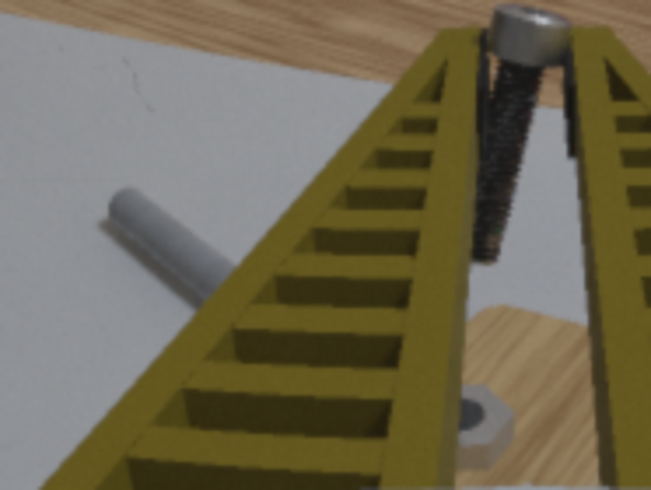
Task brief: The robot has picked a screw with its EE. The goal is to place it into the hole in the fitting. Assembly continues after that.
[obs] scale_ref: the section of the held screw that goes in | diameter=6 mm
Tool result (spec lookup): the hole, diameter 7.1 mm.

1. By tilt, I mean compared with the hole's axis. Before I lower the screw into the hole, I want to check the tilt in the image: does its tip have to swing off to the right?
Yes

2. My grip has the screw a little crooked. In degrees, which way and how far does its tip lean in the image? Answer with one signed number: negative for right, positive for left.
14.7°

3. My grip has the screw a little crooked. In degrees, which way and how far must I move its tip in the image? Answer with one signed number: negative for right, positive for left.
-14.7°

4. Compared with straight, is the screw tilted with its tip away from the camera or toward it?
It's tilted with its tip toward the camera.

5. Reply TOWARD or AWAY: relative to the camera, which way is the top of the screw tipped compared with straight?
AWAY

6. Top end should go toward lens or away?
toward

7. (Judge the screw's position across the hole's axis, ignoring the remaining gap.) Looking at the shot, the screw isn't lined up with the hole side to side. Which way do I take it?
Left
